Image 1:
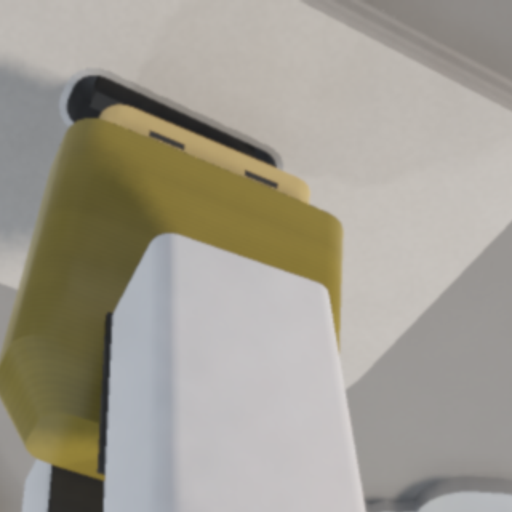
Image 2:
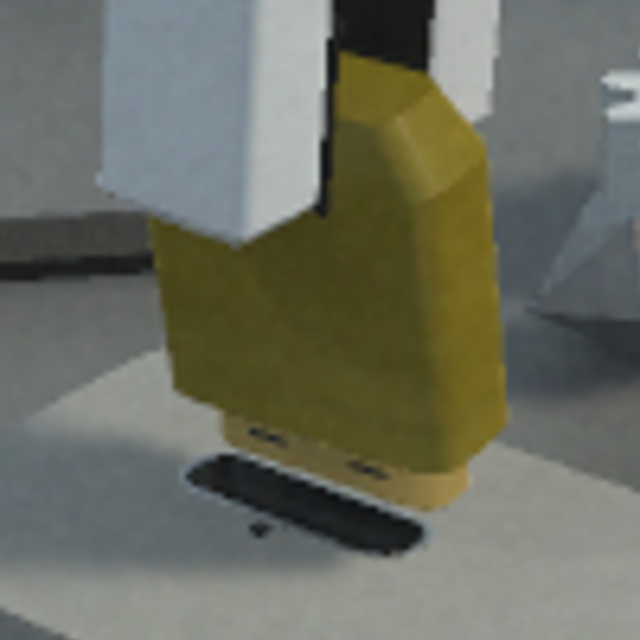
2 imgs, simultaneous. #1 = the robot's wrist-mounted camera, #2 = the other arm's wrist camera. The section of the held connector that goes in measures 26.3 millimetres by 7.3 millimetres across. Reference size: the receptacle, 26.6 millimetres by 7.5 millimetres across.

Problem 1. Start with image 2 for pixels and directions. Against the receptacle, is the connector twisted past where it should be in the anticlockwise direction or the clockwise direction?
anticlockwise
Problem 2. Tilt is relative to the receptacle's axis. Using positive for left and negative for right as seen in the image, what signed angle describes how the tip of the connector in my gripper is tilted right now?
-5°
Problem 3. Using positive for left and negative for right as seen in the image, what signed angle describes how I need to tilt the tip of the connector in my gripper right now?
5°
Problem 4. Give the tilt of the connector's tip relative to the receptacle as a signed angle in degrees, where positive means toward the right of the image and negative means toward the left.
+5°
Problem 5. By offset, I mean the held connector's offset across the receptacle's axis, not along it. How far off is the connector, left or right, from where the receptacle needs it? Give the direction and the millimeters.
4 mm right
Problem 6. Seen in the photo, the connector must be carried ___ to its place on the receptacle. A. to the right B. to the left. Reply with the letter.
B
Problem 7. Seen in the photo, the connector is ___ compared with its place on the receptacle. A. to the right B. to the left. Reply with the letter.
A
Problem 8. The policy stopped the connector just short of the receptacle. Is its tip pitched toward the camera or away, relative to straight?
Its tip is pitched away from the camera.
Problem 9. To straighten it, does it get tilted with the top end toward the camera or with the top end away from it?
Top away
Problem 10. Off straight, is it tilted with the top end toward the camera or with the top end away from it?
Top toward
